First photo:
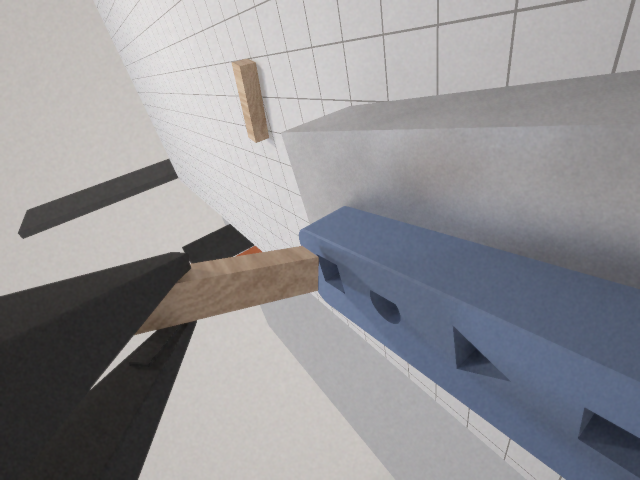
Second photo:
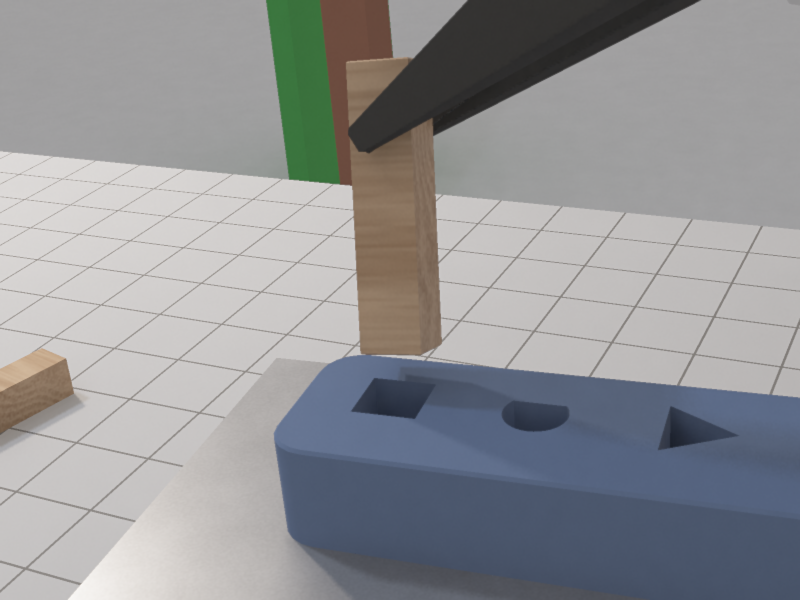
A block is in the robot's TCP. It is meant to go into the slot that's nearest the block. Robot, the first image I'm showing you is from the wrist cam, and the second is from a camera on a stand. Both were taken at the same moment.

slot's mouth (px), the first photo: (330, 273)
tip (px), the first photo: (310, 267)
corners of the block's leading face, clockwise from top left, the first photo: (302, 245), (319, 256), (318, 290), (302, 276)
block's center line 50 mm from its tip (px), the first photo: (184, 292)
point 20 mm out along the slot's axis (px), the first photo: (293, 297)
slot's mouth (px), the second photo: (393, 397)
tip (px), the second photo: (401, 350)
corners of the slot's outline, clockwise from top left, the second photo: (374, 377), (436, 384), (414, 419), (350, 411)
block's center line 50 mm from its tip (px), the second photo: (392, 136)
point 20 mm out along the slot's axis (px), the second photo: (386, 321)
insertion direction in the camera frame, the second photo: [0.08, 0.90, 0.43]
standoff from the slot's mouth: 8 mm
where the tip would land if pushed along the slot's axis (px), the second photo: (404, 379)
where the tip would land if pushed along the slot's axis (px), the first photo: (325, 258)
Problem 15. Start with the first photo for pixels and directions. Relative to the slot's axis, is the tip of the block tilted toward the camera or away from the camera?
away
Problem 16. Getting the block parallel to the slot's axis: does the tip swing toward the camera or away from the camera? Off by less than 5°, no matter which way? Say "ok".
toward
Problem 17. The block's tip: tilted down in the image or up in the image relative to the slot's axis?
down
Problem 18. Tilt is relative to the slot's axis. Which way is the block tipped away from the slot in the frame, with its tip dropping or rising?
dropping
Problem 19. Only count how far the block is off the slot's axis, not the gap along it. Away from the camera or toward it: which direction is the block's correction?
Away from the camera.
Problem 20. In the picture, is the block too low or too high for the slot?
It's too high in the picture.
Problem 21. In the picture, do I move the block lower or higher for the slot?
Move it lower in the picture.
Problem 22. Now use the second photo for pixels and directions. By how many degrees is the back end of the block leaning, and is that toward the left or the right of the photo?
3°, toward the right.
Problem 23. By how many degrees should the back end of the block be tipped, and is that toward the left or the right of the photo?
3°, toward the left.
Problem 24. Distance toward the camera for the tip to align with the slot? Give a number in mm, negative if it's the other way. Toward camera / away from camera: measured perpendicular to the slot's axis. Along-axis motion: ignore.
+8
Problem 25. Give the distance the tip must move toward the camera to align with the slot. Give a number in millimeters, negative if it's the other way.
+8
